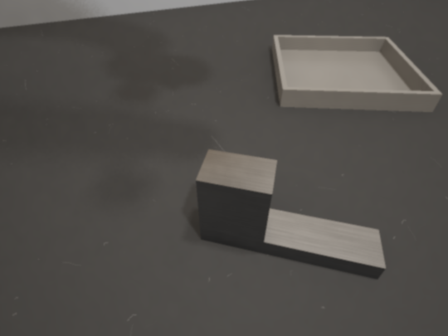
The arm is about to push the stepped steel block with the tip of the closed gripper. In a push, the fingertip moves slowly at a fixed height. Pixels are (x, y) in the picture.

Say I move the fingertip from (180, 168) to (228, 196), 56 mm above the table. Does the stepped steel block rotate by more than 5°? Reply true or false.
true
